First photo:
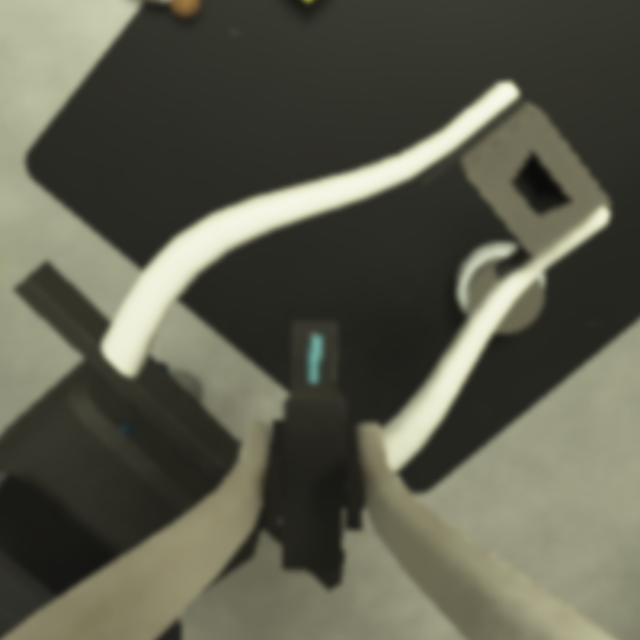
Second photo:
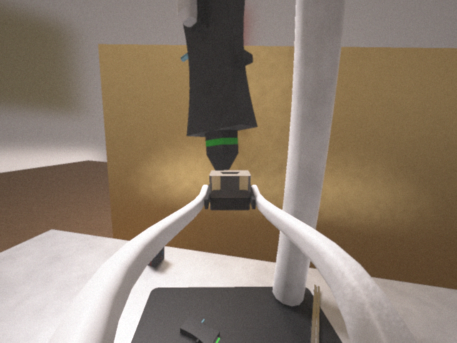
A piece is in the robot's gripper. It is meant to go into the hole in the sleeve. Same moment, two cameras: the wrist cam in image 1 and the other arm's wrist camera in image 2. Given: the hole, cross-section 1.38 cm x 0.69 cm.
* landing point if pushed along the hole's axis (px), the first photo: (316, 347)
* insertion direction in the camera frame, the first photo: [0.05, -0.41, 0.91]
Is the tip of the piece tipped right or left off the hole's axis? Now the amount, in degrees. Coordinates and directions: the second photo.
right, 3°
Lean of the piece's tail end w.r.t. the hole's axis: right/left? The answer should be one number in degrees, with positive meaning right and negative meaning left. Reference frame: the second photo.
-3
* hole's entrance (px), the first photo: (538, 188)
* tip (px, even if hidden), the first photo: (313, 368)
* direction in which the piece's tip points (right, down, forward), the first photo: [-0.01, -0.29, 0.96]
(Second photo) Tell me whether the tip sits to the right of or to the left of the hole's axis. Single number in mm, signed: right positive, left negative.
-4
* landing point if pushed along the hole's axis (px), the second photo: (221, 203)
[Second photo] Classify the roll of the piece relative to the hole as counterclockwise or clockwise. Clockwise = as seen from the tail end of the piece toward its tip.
clockwise
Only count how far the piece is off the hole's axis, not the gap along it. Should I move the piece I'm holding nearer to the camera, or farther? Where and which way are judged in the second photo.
I should move it farther.
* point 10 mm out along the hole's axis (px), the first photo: (547, 197)
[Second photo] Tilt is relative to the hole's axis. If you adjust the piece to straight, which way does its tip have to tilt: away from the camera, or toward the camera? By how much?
Away from the camera, 7 degrees
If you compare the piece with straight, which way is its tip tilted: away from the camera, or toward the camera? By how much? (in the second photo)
Toward the camera, 7 degrees
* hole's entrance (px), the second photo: (229, 172)
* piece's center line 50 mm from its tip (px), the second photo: (212, 23)
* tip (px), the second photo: (221, 170)
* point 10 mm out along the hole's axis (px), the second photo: (229, 158)
